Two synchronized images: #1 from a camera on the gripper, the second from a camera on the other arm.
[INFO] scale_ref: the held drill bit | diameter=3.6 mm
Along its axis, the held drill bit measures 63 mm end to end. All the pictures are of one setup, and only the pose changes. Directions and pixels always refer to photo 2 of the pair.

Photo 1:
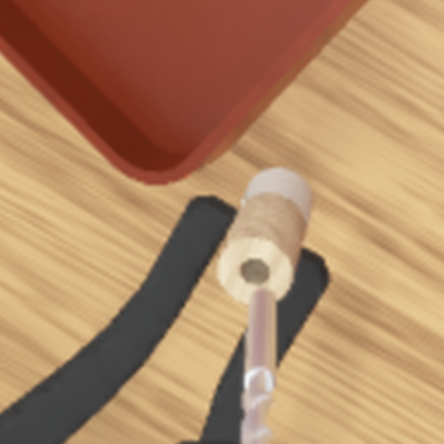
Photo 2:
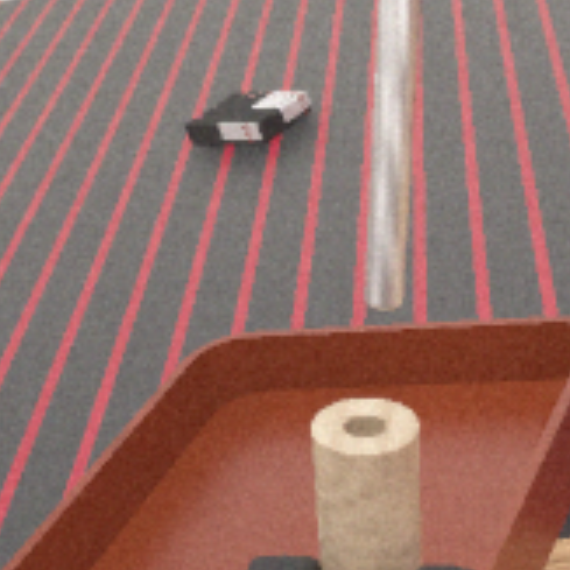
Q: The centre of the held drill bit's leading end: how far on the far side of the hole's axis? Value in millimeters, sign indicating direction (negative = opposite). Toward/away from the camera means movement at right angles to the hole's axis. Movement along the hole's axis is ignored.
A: 2
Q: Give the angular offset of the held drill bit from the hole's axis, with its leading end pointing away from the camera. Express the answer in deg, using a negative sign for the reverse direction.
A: -8
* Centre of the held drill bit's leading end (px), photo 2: [383, 304]

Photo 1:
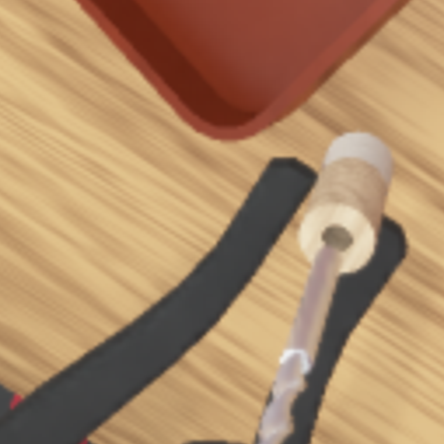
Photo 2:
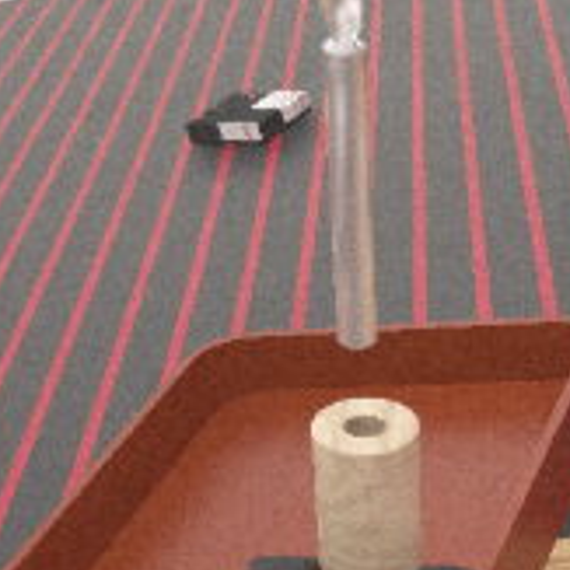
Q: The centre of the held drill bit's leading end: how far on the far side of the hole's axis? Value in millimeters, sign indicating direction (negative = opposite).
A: 1
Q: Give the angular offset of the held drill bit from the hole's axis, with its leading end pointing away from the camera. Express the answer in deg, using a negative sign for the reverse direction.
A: 0
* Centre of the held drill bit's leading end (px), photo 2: [357, 342]

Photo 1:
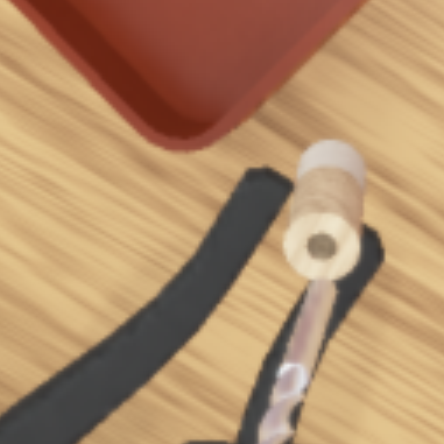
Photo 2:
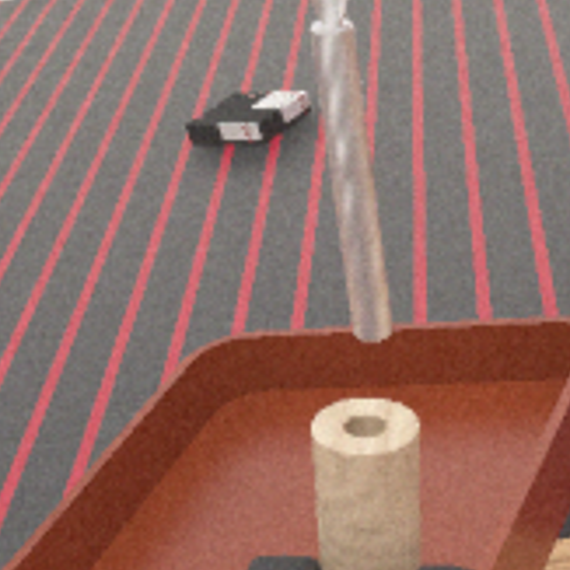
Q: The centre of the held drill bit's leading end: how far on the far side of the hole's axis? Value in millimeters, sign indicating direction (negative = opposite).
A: -1
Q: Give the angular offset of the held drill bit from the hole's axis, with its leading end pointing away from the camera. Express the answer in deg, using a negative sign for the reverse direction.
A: -3
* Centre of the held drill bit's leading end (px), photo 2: [373, 334]

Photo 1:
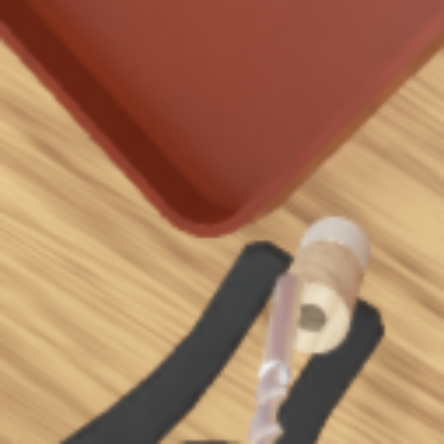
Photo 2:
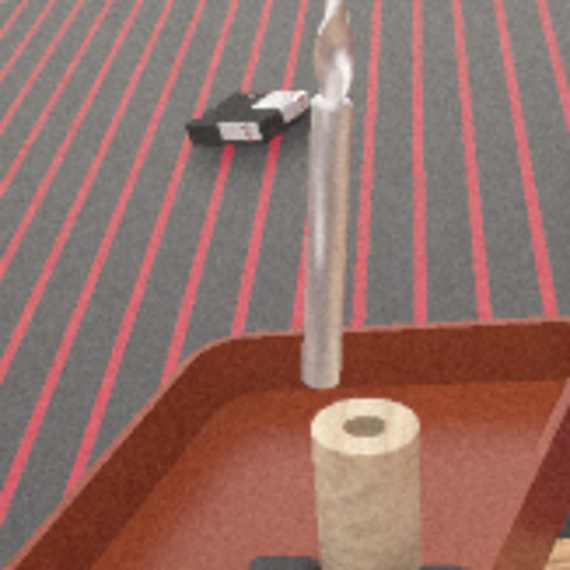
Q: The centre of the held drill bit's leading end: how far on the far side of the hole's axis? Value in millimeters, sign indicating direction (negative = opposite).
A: 5
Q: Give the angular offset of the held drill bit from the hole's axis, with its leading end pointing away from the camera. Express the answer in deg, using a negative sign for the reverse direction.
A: -2
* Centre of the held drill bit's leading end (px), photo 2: [320, 382]

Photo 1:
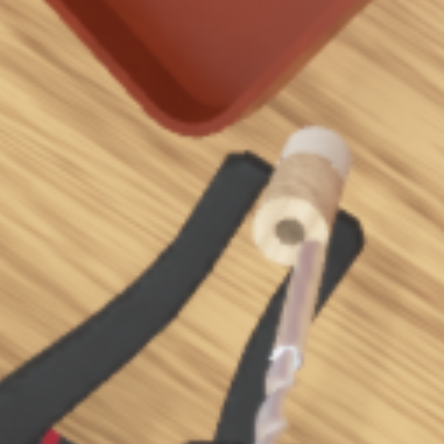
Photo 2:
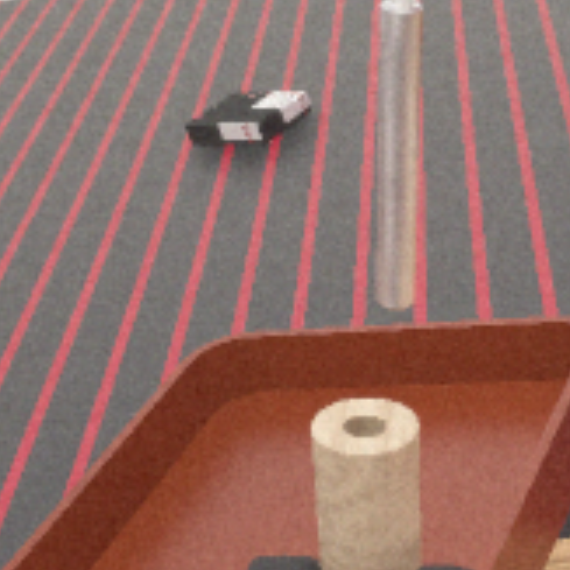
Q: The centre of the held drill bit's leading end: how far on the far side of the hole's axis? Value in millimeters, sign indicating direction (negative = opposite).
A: 4
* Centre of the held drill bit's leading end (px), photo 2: [395, 302]

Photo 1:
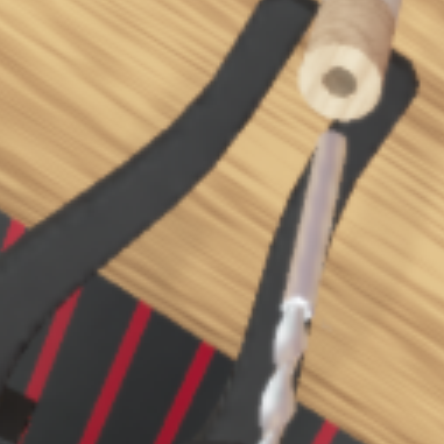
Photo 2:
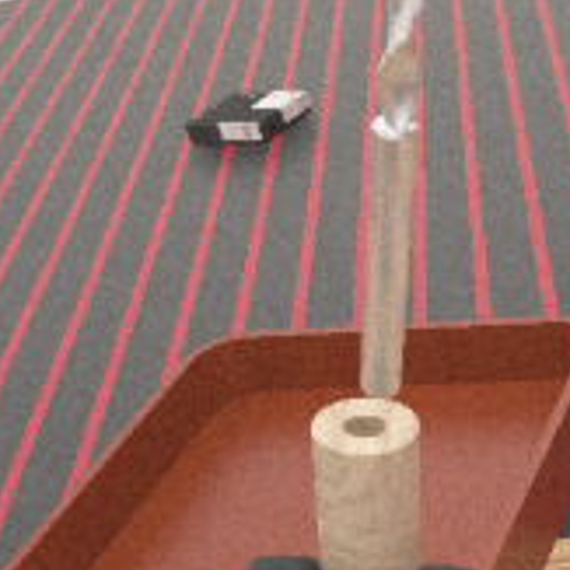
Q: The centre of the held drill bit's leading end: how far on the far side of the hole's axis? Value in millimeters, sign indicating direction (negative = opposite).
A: -4
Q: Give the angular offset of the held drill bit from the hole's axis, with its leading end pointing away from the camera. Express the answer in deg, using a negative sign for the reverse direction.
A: 12
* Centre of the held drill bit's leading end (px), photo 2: [380, 387]
